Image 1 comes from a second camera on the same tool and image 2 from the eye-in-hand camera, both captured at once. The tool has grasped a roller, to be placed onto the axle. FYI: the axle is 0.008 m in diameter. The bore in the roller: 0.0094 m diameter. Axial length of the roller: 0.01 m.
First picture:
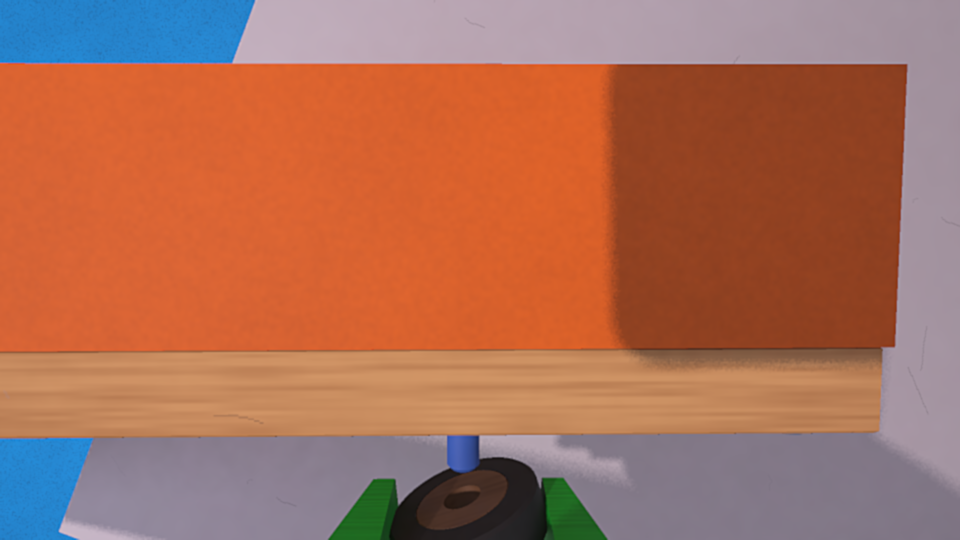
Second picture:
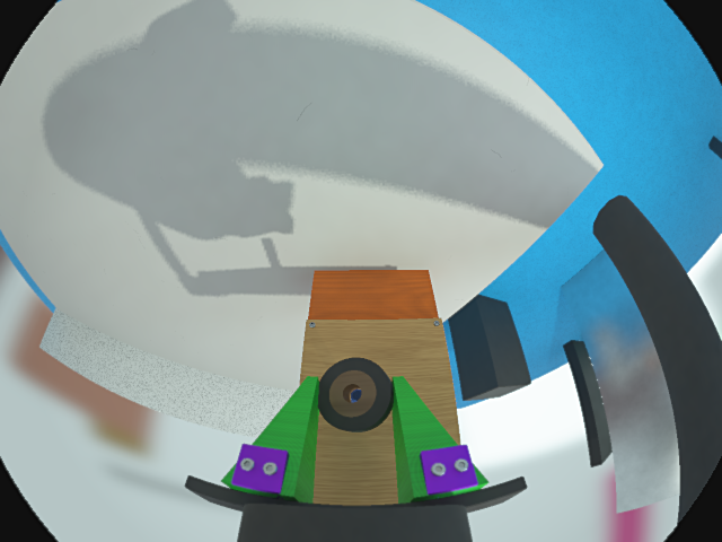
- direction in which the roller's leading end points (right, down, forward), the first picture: [-0.30, -0.95, -0.05]
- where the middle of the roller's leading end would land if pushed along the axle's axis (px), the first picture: (461, 471)
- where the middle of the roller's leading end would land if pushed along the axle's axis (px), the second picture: (358, 399)
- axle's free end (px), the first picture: (463, 466)

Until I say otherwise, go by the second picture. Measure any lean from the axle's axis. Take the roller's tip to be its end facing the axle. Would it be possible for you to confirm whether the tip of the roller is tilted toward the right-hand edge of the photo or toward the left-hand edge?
It is tilted toward the right-hand edge.
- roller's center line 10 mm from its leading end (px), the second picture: (352, 393)
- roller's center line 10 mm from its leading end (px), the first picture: (474, 535)
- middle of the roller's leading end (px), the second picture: (358, 397)
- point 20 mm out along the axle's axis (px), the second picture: (357, 386)

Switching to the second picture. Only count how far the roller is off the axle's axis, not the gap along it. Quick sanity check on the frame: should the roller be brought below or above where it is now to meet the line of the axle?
Above

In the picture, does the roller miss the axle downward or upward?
It misses downward in the picture.
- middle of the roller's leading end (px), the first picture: (462, 496)
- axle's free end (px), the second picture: (358, 395)

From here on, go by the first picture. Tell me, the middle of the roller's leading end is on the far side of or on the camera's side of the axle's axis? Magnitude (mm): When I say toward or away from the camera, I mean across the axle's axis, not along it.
camera's side, 2.2 mm

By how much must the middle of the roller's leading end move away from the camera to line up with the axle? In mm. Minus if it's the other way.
2.2
